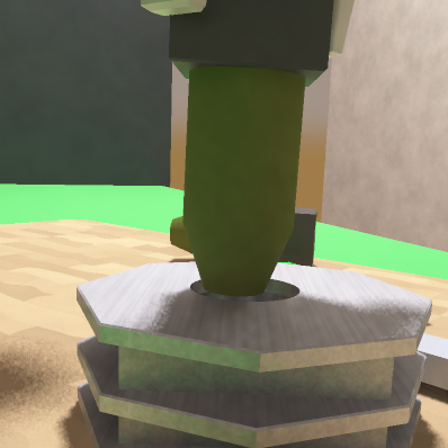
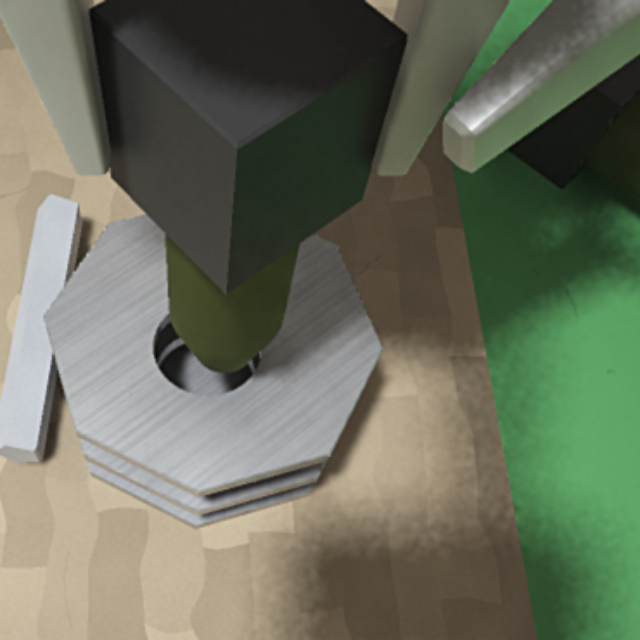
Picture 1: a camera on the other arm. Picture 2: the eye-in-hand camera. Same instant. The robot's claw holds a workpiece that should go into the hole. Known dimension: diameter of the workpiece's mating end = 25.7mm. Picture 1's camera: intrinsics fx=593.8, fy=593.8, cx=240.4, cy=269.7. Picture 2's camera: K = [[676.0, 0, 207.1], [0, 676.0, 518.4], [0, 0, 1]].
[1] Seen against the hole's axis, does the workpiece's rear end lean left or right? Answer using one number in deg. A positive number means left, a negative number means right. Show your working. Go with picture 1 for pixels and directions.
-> Tip at (234, 288)
50 mm back along its center line: (248, 68)
If it were straight, that would be at (242, 68)
The difference has a component of 5.3 px right
At about 4.53 px/mm, that's 5.3 / 4.53 = 1.2 mm
Its rear end leans asin(1.2 / 50) = 1° that way, so its tip points left
So: -1
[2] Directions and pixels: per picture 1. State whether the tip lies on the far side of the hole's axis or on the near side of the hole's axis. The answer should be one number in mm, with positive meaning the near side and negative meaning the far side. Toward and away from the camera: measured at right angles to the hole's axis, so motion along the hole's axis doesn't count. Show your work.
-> Picture 1: tip at (234, 288), hole at (245, 287)
Picture 2: tip at (223, 347), hole at (207, 346)
Let g be the gap along the axis, d the offset away from picture 1's camera, and s the offset to the right in picture 1
s ≈ -2.7 mm
In picture 1 it looks -0.4 mm out along the axis: 0.97 g + 0.23 d = -0.4
In picture 2 it looks 3.9 mm across the axis (right is positive): -0.73 d - 0.68 s = 3.9
Solving: g = 0.3 mm, d = -2.8 mm
So: 2.8
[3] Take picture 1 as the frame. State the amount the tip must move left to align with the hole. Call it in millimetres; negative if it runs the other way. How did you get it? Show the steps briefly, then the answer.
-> Tip at (234, 288), hole at (245, 287)
Gap along the axis ≈ 0.3 mm
Pushed straight in, it lands at (233, 290)
Its miss has a component of 11.1 px left
Scale that way ≈ 4.17 px/mm
Offset = 11.1 / 4.17 = 2.7 mm
So: -2.7
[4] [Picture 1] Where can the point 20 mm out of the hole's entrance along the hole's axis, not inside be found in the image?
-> (248, 205)
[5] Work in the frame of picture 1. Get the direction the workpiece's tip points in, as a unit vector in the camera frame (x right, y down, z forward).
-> [-0.06, 0.98, 0.20]
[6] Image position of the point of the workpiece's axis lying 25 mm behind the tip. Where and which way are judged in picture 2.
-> (229, 279)
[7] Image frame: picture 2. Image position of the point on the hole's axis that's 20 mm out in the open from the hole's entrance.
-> (210, 296)
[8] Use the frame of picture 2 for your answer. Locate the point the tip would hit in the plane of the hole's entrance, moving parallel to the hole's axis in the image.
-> (223, 347)
